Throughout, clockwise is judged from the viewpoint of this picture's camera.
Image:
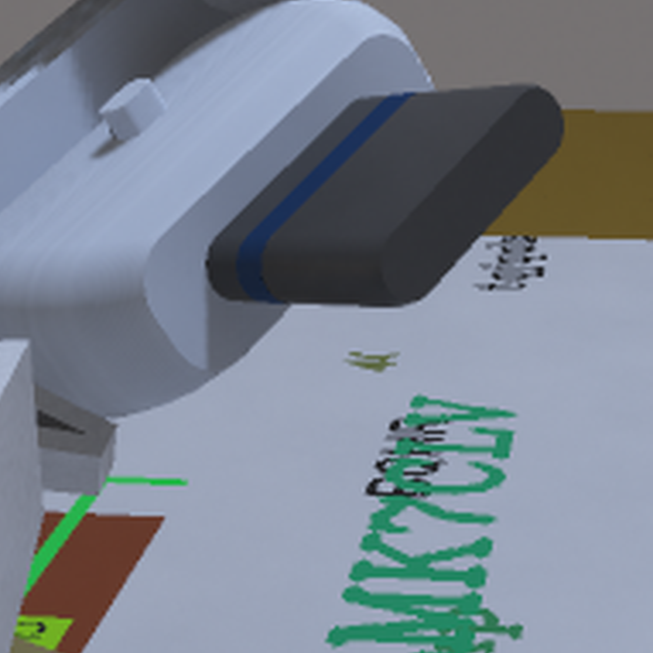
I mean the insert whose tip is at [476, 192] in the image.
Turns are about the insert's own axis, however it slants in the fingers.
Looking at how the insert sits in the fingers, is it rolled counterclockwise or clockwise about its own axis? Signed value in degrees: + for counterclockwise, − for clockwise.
-18
